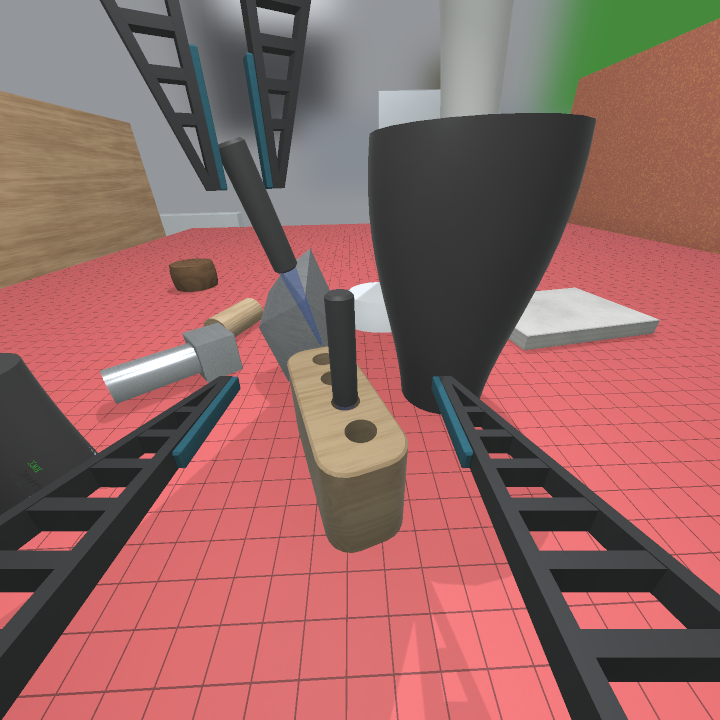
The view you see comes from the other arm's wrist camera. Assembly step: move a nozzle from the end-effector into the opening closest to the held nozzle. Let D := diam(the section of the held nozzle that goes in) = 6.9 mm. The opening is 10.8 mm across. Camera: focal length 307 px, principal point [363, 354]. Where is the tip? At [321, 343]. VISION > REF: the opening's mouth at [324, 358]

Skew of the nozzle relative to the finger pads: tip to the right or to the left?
Right
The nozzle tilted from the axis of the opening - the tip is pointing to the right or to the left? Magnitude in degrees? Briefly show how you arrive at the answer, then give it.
Tip at [321, 343]
50 mm back along its center line: [271, 235]
If it were straight, that would be at [309, 225]
The difference has a component of 37.6 px to the left
At about 2.8 px/mm, that's 37.6 / 2.8 = 13.4 mm
Its top leans asin(13.4 / 50) = 16° that way, so its tip points to the right
Final answer: Right, 16 degrees
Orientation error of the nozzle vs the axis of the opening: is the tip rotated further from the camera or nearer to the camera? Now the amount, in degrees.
Further, 7 degrees
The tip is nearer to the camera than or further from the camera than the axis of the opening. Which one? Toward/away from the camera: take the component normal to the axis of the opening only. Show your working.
Tip at [321, 343], opening at [324, 358]
Gap along the axis ≈ 6.7 mm
Pushed straight in, it lands at [322, 356]
Its miss has a component of 2.3 px further from the camera
Scale that way ≈ 1.09 px/mm
Offset = 2.3 / 1.09 = 2.1 mm
Final answer: Further
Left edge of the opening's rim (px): [312, 360]
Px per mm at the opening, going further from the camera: 1.1
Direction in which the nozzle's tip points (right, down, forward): [0.27, 0.75, 0.61]
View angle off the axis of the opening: 60 degrees
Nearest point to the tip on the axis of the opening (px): [322, 345]
